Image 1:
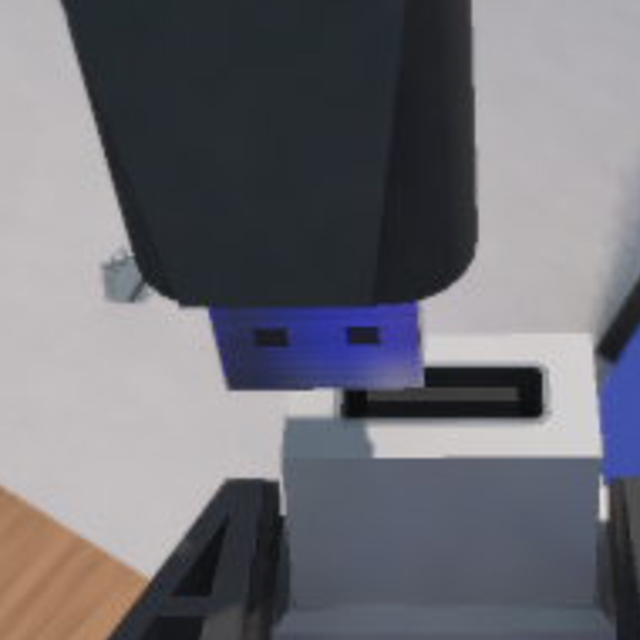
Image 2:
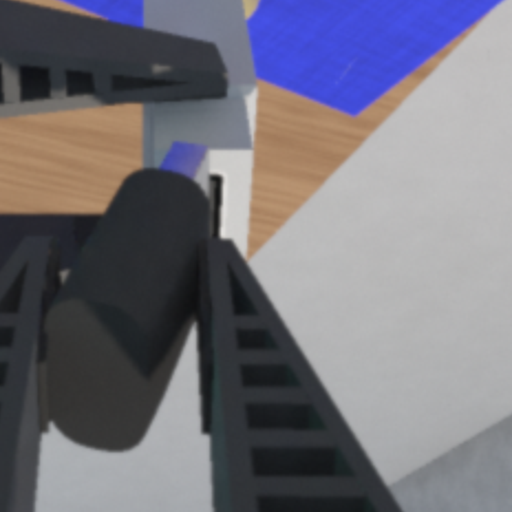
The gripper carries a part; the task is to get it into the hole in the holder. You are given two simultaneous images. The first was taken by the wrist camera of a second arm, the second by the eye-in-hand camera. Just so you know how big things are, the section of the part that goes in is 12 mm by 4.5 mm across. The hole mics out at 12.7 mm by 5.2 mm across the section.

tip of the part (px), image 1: [326, 361]
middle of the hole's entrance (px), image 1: [442, 393]
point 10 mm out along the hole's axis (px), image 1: [440, 264]
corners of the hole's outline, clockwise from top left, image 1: [343, 367], [541, 367], [544, 419], [339, 420]
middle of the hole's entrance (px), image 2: [201, 216]
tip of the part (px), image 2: [190, 186]
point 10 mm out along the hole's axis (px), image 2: [204, 263]
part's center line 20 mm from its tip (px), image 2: [144, 280]
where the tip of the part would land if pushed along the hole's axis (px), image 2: [189, 168]
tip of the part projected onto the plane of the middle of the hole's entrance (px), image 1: [330, 411]
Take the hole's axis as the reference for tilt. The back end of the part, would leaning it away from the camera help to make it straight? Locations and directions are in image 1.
Yes
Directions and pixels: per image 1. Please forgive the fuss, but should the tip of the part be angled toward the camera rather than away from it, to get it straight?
Yes
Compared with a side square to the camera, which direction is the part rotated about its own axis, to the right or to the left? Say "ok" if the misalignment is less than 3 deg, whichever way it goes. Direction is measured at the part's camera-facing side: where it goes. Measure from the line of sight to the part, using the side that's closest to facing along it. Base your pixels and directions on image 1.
left
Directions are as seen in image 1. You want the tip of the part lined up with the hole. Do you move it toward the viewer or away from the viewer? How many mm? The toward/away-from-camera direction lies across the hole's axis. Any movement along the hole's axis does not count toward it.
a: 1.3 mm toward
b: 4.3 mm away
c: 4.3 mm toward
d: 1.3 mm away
d
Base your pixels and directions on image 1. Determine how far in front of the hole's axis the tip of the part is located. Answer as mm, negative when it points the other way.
1.3
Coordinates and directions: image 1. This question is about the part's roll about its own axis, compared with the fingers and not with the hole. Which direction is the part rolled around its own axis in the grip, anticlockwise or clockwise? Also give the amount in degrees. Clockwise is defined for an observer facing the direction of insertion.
0 deg
